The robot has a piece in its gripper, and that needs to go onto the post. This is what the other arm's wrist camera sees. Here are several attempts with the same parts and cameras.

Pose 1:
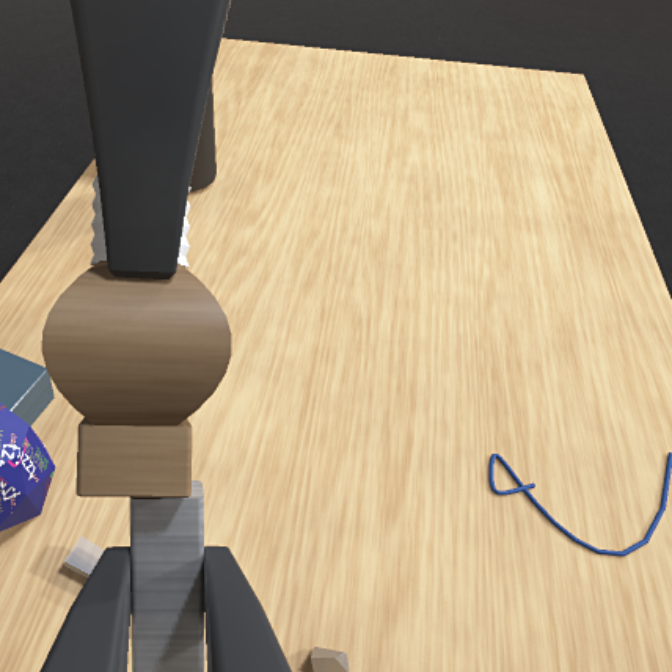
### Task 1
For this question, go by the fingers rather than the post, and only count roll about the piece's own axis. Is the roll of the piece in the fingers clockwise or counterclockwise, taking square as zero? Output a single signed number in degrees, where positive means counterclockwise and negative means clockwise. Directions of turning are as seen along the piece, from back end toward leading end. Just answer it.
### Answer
+3

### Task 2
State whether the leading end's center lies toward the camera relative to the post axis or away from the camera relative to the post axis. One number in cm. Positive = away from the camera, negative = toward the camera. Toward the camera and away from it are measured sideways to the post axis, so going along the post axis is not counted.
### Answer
-0.24
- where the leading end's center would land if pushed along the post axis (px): (134, 496)
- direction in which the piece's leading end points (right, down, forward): [-0.02, 1.00, -0.07]

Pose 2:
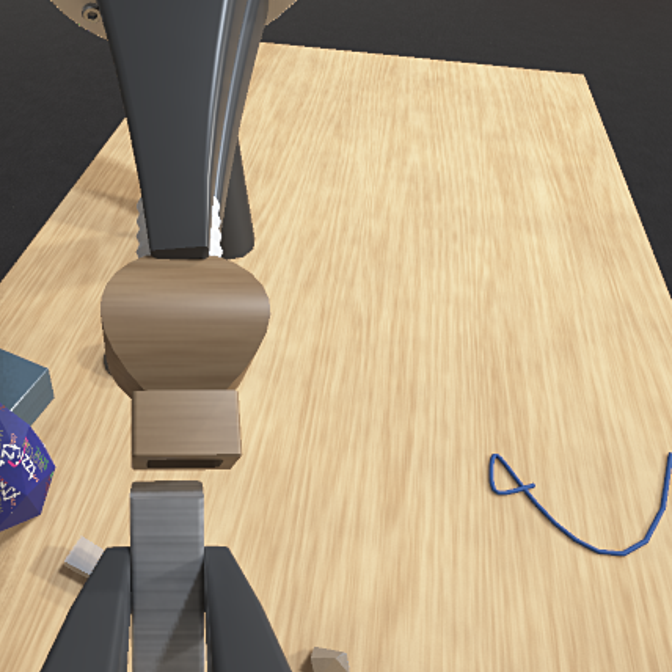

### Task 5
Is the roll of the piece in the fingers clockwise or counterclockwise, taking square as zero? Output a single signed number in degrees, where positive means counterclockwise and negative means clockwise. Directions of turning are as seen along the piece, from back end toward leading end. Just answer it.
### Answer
+11

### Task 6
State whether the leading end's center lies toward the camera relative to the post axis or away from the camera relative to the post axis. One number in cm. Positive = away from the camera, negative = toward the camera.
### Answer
-0.01
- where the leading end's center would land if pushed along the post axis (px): (184, 489)
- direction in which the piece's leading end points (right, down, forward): [0.02, 0.92, -0.40]

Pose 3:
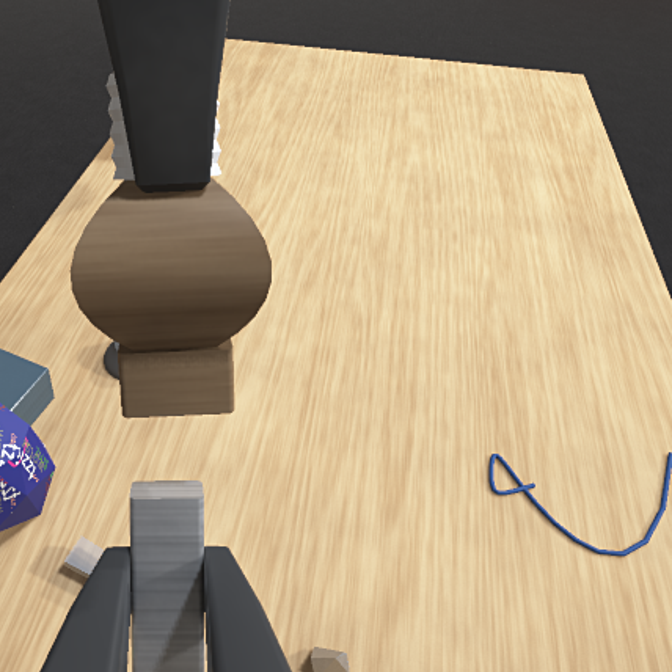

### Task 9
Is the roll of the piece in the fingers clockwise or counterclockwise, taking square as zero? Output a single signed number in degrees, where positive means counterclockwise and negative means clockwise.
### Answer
0

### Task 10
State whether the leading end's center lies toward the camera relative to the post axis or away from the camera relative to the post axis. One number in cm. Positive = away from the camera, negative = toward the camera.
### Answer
0.00
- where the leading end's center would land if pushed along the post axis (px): (178, 489)
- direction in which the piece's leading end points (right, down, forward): [0.05, 0.97, 0.25]

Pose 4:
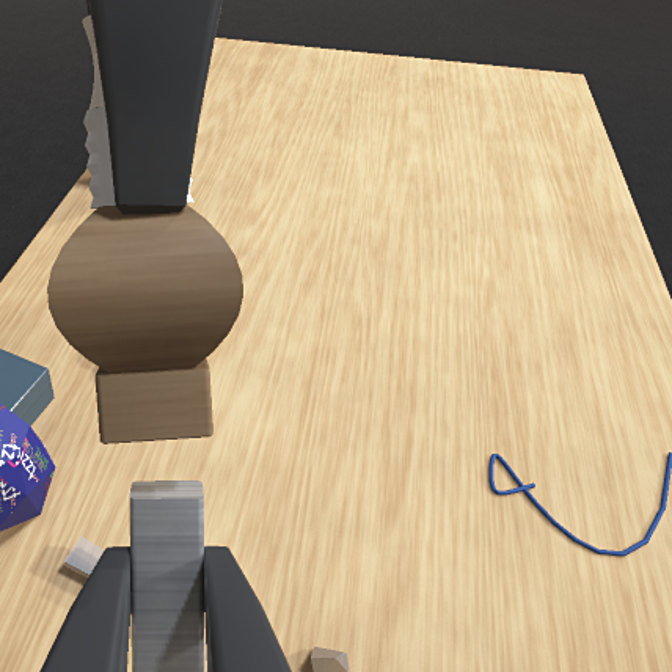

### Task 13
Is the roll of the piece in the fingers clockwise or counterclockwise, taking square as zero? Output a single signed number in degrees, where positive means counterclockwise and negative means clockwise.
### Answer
-4

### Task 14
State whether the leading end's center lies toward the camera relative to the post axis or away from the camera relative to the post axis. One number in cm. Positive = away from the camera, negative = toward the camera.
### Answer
-0.11
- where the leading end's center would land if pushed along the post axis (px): (157, 492)
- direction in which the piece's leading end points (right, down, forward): [0.07, 0.99, 0.09]

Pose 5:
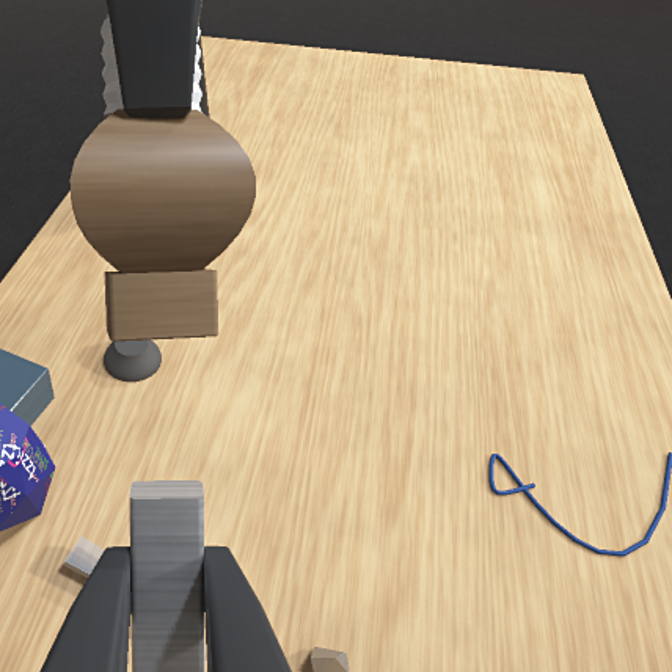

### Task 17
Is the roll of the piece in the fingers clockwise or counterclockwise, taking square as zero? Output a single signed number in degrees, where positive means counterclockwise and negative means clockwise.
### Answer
+8

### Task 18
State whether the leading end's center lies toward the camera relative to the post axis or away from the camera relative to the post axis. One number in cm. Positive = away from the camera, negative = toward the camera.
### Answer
+0.33
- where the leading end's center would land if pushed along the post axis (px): (161, 481)
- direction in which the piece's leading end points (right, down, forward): [0.03, 1.00, 0.08]

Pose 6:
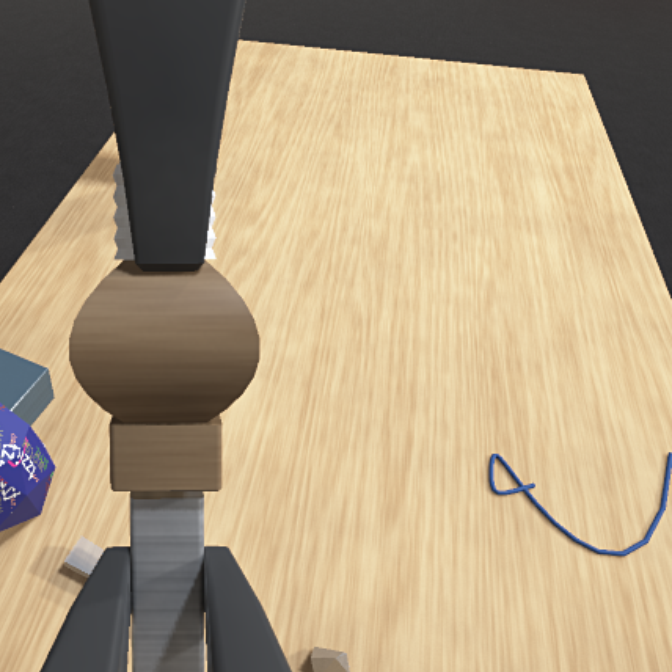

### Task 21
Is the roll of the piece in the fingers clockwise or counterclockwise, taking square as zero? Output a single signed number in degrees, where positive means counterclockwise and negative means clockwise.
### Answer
0

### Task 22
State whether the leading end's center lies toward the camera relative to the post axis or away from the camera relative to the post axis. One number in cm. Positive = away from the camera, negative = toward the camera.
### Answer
0.00
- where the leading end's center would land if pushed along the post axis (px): (166, 489)
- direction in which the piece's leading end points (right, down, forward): [0.01, 1.00, 0.09]

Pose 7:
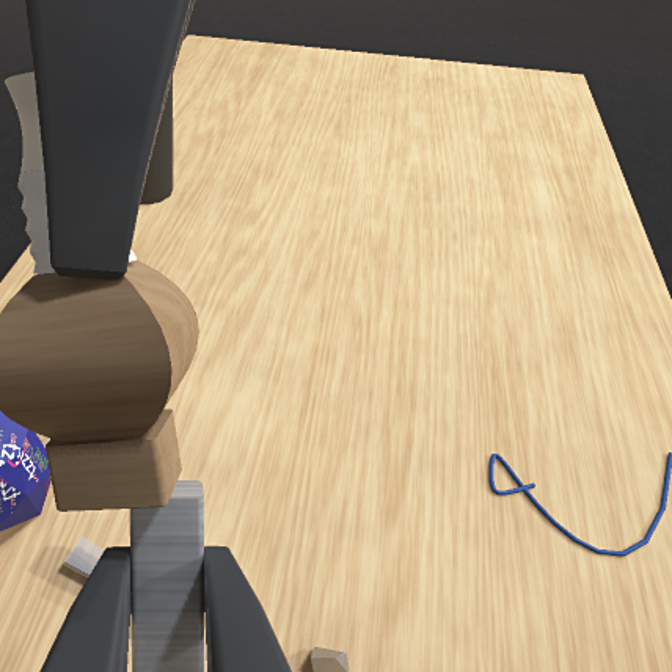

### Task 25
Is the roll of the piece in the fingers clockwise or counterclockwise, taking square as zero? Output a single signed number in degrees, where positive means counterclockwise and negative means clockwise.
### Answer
-16

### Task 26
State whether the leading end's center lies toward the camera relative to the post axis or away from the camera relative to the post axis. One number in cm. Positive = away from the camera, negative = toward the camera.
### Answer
-0.37
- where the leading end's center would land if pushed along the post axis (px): (122, 500)
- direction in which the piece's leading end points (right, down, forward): [0.15, 0.98, 0.14]

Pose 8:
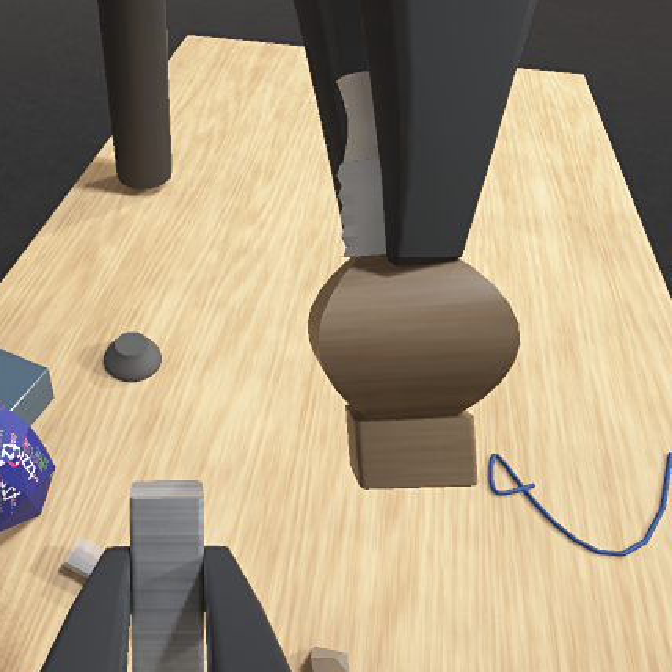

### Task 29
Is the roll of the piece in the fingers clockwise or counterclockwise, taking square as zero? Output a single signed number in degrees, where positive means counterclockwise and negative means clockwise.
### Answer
-15
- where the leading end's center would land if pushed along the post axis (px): (409, 491)
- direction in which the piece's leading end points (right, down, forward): [0.08, 1.00, 0.04]
